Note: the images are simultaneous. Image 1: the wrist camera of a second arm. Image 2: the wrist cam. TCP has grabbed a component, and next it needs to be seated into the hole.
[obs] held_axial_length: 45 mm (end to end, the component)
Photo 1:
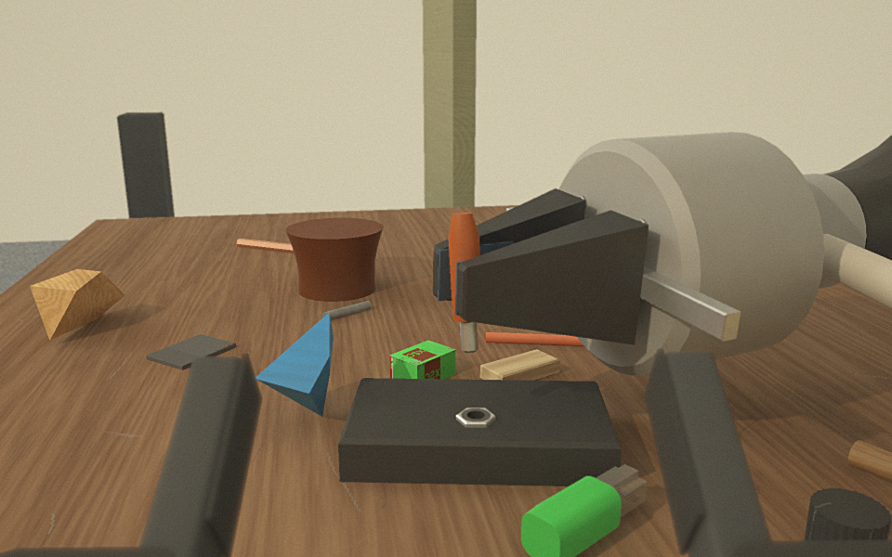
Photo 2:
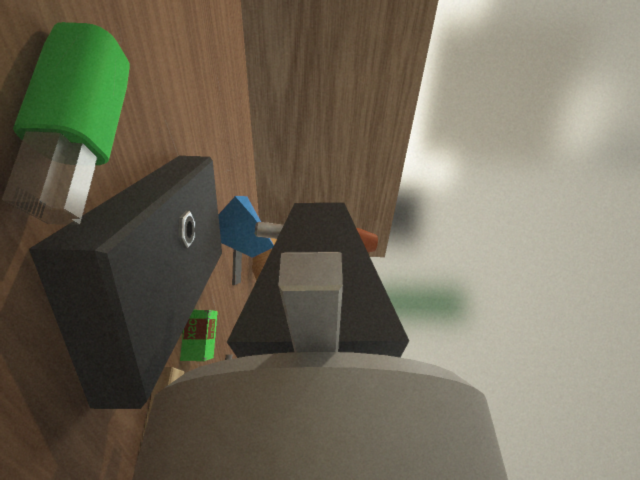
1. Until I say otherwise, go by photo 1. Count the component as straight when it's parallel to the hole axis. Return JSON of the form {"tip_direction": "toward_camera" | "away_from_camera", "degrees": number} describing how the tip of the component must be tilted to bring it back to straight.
{"tip_direction": "away_from_camera", "degrees": 8}

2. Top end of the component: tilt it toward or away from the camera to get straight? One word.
toward

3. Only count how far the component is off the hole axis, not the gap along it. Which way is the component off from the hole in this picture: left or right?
left

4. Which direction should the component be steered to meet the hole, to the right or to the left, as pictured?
It should be steered to the right.

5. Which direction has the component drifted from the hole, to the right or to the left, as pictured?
It has drifted to the left.

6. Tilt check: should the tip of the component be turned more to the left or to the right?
left

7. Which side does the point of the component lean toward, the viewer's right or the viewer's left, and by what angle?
The viewer's right, 3°

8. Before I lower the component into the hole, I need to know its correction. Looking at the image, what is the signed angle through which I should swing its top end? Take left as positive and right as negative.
-3°
